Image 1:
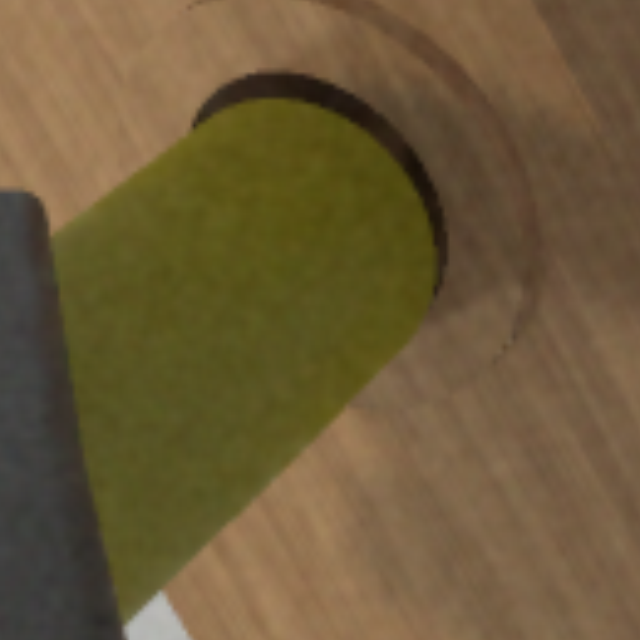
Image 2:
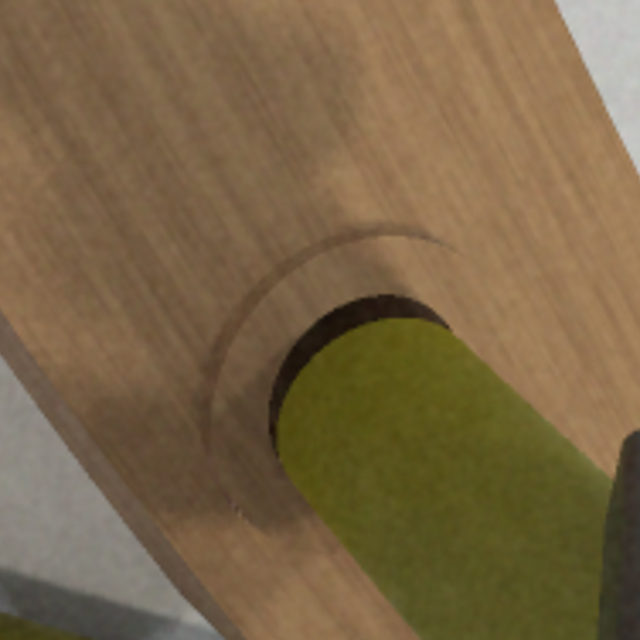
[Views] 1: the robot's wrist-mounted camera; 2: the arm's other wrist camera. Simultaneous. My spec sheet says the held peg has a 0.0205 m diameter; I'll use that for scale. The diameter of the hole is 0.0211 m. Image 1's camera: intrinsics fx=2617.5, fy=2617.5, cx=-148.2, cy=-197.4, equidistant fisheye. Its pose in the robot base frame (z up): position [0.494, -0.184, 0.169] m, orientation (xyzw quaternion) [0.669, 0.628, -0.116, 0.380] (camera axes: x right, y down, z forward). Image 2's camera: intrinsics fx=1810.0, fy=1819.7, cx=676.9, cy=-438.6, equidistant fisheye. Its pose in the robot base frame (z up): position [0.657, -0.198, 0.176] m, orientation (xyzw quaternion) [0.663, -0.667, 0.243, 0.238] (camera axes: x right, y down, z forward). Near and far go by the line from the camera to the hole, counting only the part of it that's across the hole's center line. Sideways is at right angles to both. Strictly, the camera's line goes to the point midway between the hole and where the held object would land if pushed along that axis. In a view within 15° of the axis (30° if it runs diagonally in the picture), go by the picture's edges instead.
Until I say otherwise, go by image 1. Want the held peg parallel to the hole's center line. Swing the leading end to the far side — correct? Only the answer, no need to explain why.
no
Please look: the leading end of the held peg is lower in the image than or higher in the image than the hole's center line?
lower
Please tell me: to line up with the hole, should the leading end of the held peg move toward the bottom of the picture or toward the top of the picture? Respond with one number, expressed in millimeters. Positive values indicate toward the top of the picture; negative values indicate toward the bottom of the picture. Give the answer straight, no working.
1
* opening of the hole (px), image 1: (312, 209)
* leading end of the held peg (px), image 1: (297, 241)
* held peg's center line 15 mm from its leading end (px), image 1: (189, 334)
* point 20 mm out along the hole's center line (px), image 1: (150, 358)
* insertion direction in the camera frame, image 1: [0.63, -0.36, 0.68]
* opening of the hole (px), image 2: (369, 399)
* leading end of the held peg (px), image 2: (380, 416)
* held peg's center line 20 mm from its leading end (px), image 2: (488, 531)
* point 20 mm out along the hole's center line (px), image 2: (491, 482)
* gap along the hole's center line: 4 mm
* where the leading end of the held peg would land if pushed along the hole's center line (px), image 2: (359, 400)
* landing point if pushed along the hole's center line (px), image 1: (326, 213)
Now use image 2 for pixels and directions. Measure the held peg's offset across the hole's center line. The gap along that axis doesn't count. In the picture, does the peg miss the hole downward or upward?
It misses downward in the picture.
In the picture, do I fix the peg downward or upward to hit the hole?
Fix it upward in the picture.
